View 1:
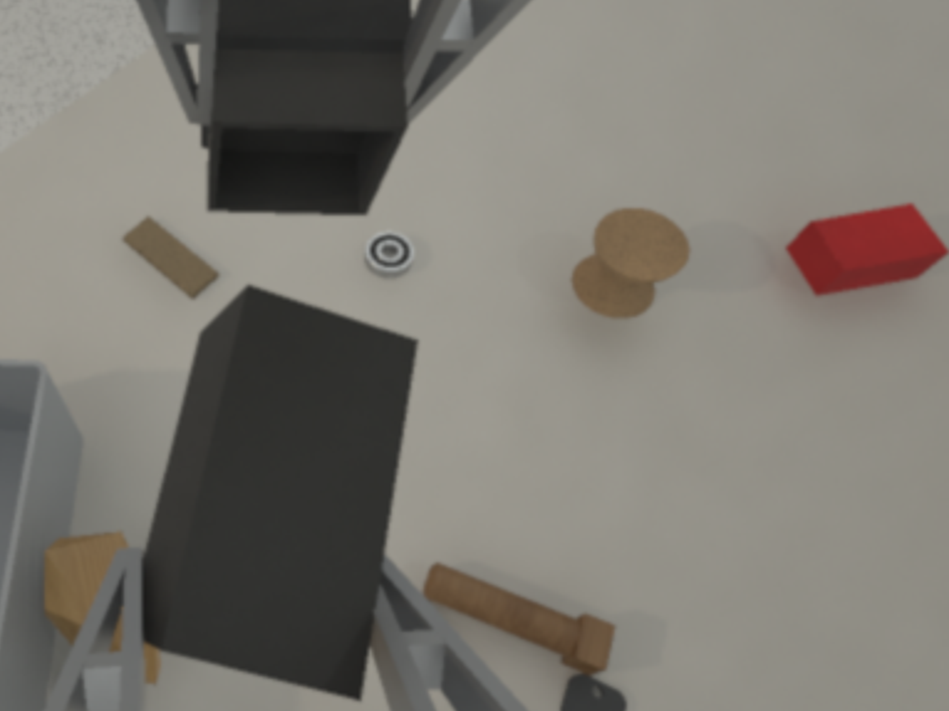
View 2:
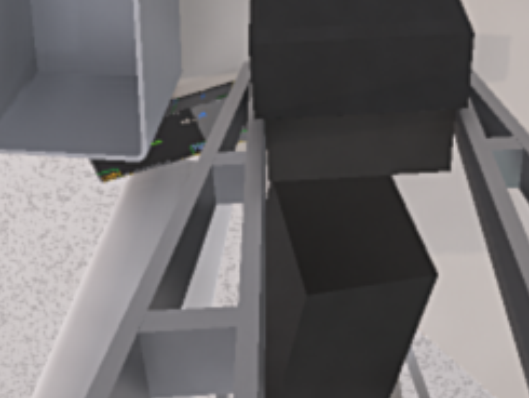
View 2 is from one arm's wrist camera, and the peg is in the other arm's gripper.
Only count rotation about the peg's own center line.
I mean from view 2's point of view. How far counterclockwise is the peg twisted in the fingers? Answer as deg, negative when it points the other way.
14
